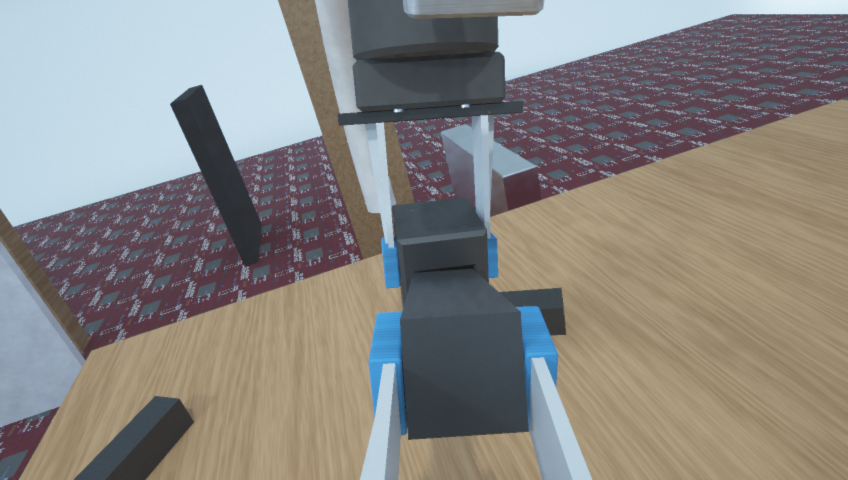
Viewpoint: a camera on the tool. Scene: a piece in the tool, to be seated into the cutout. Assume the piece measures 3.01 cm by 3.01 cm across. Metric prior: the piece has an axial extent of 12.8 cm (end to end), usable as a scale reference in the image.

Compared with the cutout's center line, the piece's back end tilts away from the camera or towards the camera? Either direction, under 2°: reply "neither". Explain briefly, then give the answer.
If it were straight, the piece would be seen about 31° from end-on
It's seen about 9° from end-on
Its back end leans 31 - 9 = 22° towards the camera, so its tip points away from the camera
Answer: Towards
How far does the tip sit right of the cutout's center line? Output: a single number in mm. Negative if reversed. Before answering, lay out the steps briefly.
Tip at (445, 300), cutout at (447, 295)
Gap along the axis ≈ 8.5 mm
Pushed straight in, it lands at (442, 292)
Its miss has a component of 3.5 px left
Scale that way ≈ 1.9 px/mm
Offset = 3.5 / 1.9 = 1.8 mm
Answer: -1.8
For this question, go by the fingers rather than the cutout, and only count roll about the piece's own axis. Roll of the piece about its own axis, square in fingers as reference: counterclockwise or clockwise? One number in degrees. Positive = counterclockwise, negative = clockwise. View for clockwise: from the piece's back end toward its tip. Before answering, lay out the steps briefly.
Across its tip, its midline runs from (415, 302) to (474, 298)
Square in the fingers, that would run from (415, 301) to (474, 299)
So it's rolled about 1° counterclockwise
Answer: 1
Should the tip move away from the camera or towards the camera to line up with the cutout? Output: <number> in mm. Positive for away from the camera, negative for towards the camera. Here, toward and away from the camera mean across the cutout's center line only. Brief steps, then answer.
Tip at (445, 300), cutout at (447, 295)
Gap along the axis ≈ 8.5 mm
Pushed straight in, it lands at (442, 292)
Its miss has a component of 4.4 px towards the camera
Scale that way ≈ 1.66 px/mm
Offset = 4.4 / 1.66 = 2.7 mm
Answer: 2.7
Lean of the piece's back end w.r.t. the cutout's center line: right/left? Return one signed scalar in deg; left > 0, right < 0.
0
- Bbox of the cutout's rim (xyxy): [415, 265, 477, 324]
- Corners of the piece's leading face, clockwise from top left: (413, 272), (472, 268), (476, 327), (417, 331)
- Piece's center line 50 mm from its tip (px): (449, 318)
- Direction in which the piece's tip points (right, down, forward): [0.00, -0.01, 1.00]
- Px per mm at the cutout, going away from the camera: 1.7
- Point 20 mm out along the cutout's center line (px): (453, 315)
